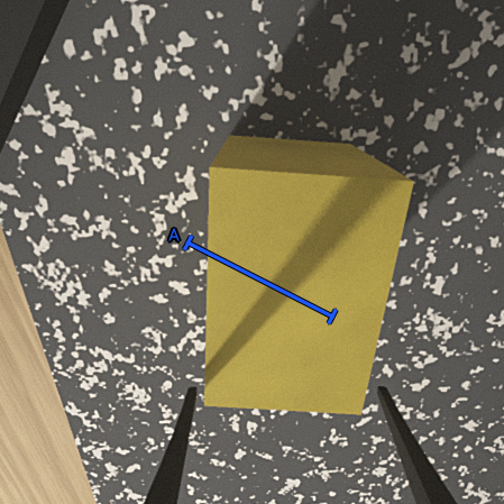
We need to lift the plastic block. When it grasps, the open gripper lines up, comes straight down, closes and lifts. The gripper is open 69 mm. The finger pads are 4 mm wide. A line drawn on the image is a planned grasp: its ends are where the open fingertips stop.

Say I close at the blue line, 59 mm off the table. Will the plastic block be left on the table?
Yes
